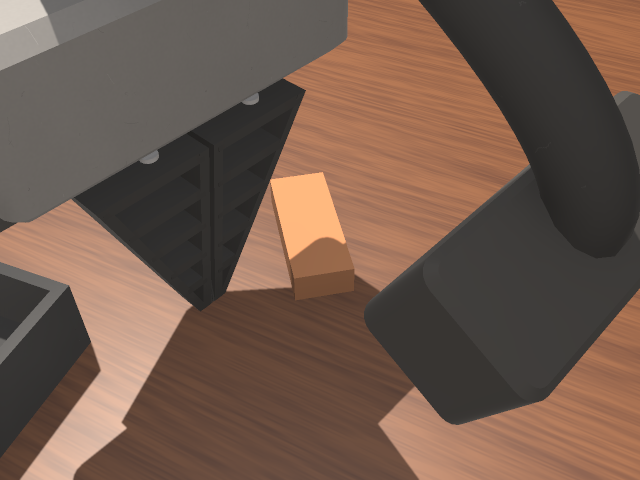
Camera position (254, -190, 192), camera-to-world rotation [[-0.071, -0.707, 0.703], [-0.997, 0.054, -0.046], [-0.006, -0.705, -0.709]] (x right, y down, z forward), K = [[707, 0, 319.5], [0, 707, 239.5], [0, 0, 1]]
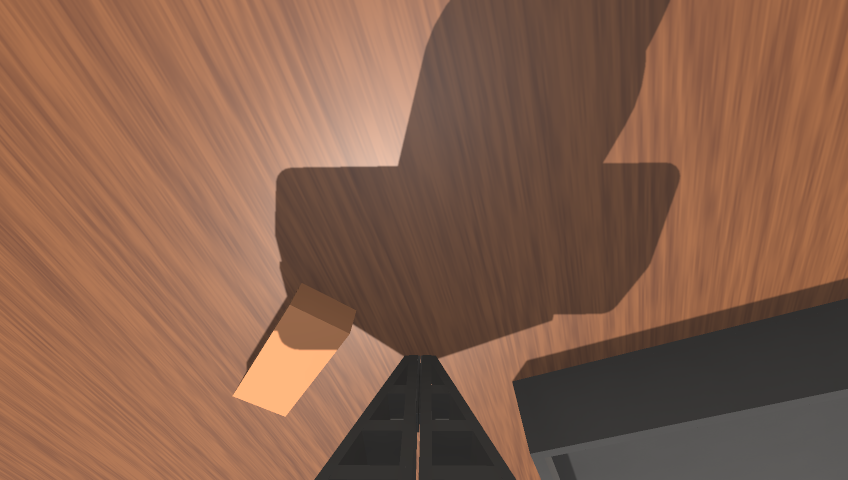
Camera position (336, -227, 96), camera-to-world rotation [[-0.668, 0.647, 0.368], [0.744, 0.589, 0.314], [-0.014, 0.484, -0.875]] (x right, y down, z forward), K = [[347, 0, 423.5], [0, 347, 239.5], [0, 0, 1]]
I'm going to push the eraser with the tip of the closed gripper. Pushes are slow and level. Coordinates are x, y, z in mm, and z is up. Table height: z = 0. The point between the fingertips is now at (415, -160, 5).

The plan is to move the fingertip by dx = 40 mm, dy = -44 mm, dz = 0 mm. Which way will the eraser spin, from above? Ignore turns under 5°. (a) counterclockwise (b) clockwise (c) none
b

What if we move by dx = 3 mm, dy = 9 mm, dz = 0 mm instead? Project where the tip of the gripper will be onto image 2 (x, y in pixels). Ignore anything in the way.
(433, 379)

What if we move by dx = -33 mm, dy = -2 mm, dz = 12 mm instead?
(485, 337)

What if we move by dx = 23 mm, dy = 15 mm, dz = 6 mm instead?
(410, 424)
